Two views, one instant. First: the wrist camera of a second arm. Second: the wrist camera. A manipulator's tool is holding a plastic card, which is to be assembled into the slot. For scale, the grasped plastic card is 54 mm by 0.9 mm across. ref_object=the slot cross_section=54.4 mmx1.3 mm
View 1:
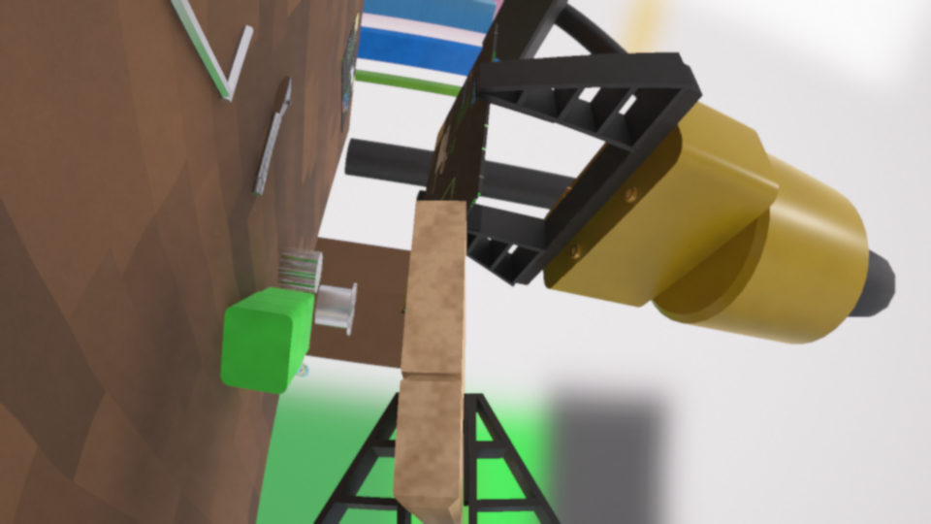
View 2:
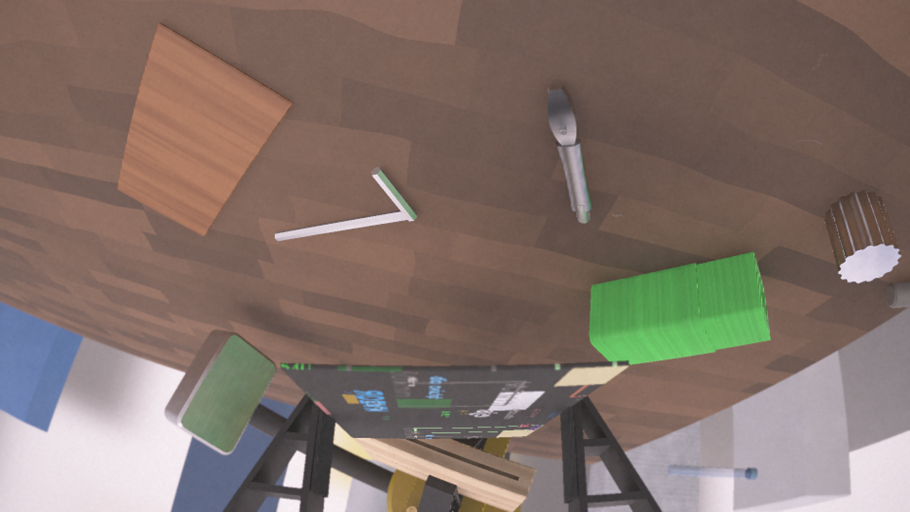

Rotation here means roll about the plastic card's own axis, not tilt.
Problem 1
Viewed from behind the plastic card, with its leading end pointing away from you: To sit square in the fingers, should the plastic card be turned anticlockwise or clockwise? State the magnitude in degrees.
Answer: clockwise, 2°
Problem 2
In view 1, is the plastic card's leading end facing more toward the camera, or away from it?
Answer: toward
